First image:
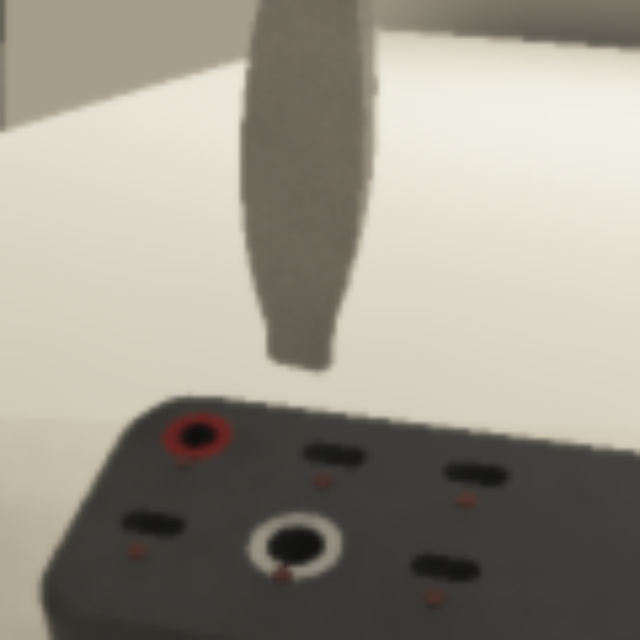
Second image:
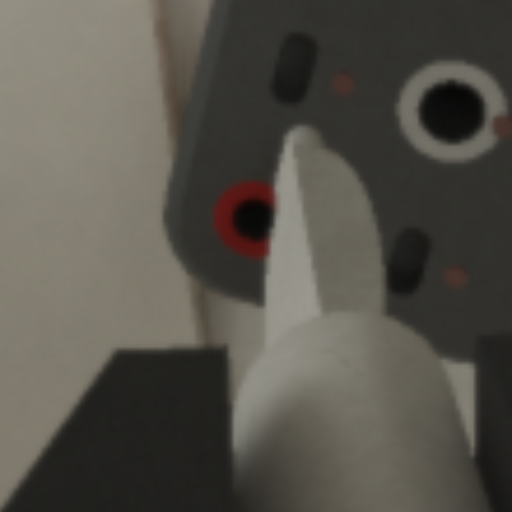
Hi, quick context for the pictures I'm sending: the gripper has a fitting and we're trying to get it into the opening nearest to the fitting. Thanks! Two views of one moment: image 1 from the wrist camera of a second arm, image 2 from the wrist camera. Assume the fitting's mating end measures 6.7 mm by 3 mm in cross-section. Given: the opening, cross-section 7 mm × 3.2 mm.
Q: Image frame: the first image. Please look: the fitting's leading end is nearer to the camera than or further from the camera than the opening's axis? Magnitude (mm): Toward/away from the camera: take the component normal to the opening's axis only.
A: 1.9 mm nearer

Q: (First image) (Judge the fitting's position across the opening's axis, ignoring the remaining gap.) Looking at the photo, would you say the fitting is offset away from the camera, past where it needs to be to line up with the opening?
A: No

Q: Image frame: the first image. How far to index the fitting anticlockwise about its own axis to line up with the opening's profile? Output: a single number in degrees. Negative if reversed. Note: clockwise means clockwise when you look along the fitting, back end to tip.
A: -1

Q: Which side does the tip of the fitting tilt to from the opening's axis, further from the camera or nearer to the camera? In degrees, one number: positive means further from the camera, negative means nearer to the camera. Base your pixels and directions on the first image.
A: +10

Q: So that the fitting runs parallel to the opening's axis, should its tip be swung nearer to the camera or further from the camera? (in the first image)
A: nearer

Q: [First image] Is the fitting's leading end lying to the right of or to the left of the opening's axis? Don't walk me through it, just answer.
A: left

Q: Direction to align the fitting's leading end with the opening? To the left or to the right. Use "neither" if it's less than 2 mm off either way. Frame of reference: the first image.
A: right
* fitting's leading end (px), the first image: (299, 357)
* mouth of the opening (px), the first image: (334, 454)
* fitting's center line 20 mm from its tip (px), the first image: (305, 209)
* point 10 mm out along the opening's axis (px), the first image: (328, 380)
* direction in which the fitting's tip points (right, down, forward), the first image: [-0.03, 0.66, 0.75]
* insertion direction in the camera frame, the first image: [0.07, 0.78, 0.62]
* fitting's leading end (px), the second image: (298, 164)
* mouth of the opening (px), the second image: (294, 69)
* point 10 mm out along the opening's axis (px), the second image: (279, 112)
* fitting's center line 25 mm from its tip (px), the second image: (317, 274)
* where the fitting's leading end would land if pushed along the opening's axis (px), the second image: (318, 96)
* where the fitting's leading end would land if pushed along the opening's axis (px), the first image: (309, 468)

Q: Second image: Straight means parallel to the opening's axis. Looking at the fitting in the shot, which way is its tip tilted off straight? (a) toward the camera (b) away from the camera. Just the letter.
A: b

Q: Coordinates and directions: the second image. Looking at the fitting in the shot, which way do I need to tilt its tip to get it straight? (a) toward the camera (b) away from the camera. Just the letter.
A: a

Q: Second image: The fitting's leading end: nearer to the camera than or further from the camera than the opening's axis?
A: further
